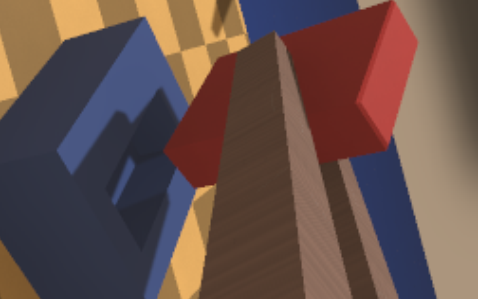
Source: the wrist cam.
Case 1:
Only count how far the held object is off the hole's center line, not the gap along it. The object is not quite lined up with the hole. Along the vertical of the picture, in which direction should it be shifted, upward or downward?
Downward
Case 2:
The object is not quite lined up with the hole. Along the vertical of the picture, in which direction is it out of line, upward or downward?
Upward
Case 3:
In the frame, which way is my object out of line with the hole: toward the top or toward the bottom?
top
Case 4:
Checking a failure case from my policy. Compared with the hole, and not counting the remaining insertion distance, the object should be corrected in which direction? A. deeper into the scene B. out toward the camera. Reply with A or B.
B
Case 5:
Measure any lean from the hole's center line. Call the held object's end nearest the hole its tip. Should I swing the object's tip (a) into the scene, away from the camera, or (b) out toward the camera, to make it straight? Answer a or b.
b
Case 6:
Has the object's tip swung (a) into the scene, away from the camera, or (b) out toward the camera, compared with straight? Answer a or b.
a
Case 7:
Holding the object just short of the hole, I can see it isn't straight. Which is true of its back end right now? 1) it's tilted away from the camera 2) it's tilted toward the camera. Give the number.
2
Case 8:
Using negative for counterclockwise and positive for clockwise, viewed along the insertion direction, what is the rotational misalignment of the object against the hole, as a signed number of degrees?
-5°
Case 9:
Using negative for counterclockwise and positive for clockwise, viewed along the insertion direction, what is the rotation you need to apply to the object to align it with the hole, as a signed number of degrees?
+5°
